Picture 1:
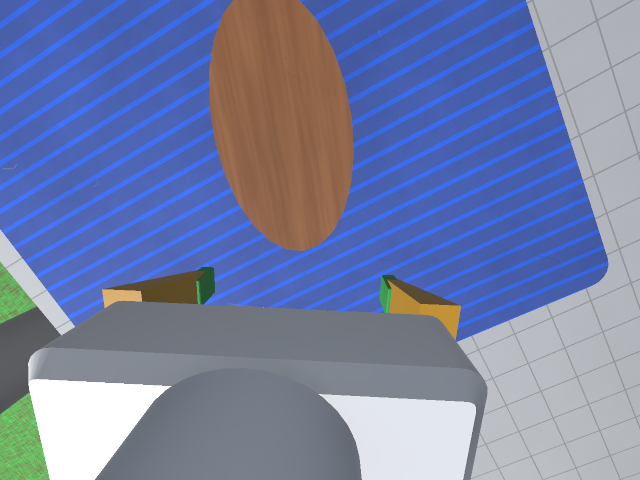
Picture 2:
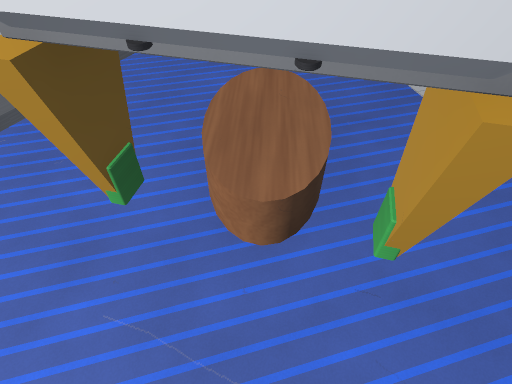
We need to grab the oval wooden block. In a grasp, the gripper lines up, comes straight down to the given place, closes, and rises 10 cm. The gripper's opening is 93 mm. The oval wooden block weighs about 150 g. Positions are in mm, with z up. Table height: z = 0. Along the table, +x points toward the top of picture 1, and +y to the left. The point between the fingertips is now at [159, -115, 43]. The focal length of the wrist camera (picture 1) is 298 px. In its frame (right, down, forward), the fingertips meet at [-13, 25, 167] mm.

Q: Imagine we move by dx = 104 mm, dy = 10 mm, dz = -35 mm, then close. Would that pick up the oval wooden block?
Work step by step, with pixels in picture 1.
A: Open fingertips: [206, 94] and [362, 99]
Their height above the table: 8 mm
Way in: clear.
The fingers overlap it by 25 mm from their tips.
Width at the pads: 71 mm
Once gripped, the pads press on it about 10° from head-on.
Weight: about 150 g
Center of mass: [286, 134], 22 mm horizontally from the middle of where it's gripped
The pads can hold that.
Answer: Yes.

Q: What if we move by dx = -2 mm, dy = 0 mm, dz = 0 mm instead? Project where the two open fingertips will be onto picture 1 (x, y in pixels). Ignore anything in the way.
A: [215, 282] and [380, 290]

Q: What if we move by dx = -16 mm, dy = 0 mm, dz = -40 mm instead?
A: [237, 280] and [369, 286]

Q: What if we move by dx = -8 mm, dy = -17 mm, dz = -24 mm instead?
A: [255, 278] and [399, 285]

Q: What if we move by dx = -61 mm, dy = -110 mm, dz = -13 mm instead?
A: [398, 364] and [545, 371]
